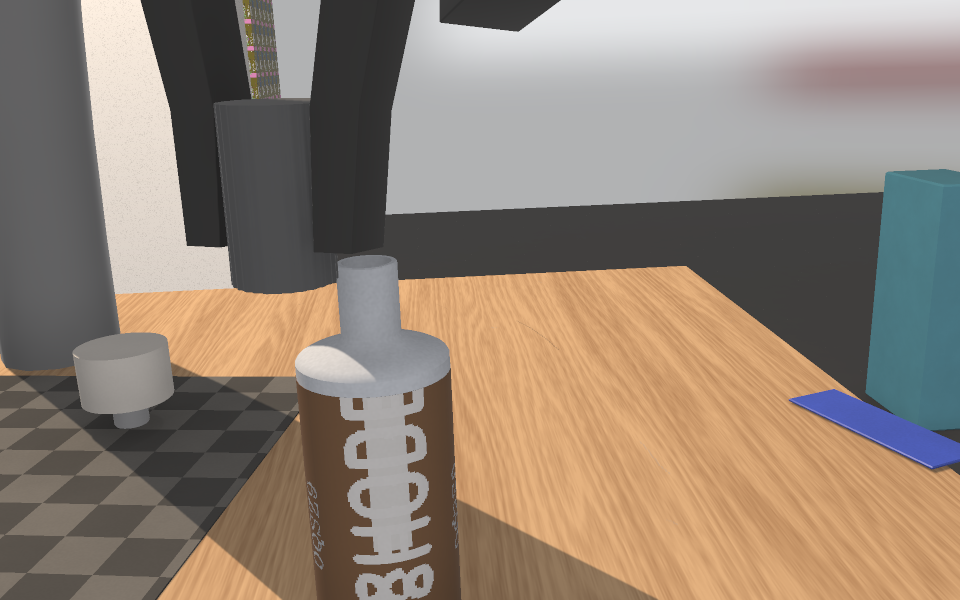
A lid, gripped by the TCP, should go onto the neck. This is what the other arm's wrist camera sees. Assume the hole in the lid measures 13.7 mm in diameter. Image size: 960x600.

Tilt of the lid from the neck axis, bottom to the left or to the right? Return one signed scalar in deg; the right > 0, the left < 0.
-1
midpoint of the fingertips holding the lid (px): (284, 246)
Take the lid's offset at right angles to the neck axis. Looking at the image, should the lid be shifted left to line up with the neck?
No
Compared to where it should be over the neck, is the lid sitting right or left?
left
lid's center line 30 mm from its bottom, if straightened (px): (269, 108)
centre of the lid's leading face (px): (285, 279)
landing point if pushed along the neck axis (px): (286, 292)
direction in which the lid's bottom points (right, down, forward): [0.02, 0.96, 0.29]
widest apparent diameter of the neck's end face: 62 px
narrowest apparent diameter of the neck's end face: 13 px
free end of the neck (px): (366, 261)
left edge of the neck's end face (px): (335, 263)
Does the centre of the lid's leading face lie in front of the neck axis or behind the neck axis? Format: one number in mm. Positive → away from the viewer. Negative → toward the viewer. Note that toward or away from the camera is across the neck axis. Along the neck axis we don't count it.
-20.6
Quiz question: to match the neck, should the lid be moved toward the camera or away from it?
Away from it
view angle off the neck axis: 77°
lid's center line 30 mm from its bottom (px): (271, 108)
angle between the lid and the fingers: 7°
